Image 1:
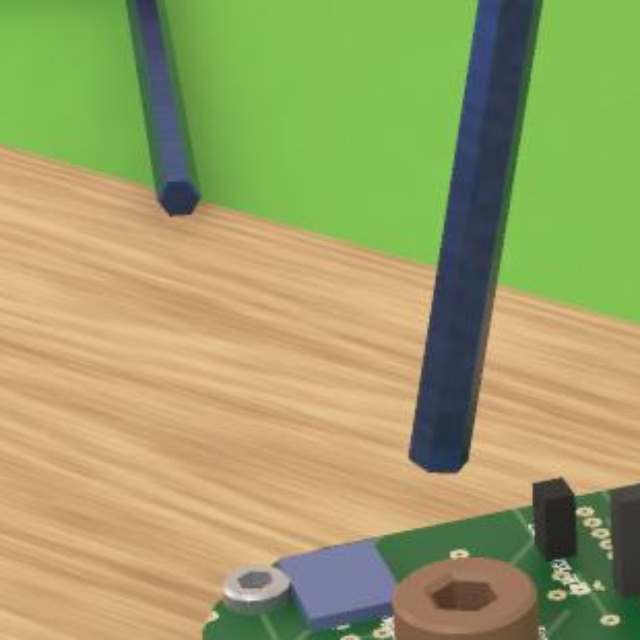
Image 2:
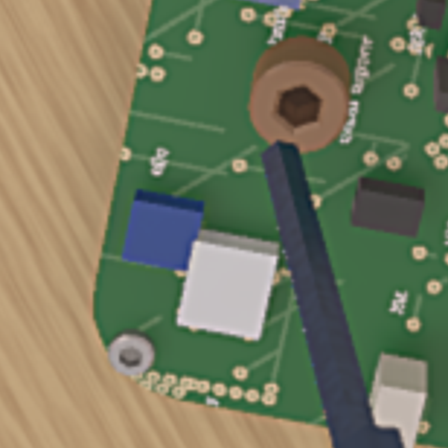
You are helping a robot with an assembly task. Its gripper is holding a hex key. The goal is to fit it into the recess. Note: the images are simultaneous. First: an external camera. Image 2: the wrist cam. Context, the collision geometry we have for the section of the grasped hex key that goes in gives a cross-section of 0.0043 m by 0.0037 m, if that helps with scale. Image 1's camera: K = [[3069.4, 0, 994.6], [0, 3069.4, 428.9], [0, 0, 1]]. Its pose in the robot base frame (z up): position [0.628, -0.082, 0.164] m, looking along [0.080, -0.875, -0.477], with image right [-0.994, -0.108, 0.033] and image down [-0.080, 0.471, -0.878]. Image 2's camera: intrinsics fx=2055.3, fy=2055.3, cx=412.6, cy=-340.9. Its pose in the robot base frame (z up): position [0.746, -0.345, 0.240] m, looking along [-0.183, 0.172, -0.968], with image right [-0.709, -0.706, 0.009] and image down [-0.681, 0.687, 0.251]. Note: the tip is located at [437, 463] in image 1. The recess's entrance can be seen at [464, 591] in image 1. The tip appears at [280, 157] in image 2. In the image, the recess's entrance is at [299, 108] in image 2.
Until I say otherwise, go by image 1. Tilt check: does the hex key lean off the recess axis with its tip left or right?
Left
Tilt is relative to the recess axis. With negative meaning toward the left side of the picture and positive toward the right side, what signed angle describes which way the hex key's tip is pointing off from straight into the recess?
-11°
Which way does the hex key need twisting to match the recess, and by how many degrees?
Clockwise, 23°
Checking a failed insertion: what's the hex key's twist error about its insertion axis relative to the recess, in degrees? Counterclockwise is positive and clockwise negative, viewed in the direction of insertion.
23°
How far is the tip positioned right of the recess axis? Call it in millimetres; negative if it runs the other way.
-1.3
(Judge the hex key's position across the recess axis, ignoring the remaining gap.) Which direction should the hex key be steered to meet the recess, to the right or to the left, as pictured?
It should be steered to the right.
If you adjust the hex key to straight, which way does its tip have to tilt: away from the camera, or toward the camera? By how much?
Away from the camera, 2 degrees
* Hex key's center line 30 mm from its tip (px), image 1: [500, 66]
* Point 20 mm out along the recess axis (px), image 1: [450, 346]
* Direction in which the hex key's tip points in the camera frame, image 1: [-0.21, 0.89, 0.40]
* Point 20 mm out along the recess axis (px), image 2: [289, 207]
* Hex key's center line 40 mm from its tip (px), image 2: [349, 417]
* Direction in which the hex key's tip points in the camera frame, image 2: [-0.20, -0.30, 0.93]
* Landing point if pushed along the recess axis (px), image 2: [286, 105]
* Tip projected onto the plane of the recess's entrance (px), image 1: [445, 594]
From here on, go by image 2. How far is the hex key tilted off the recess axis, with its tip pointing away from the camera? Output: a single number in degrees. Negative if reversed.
-2
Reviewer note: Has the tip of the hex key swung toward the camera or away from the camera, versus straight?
The tip has swung 2° toward the camera.
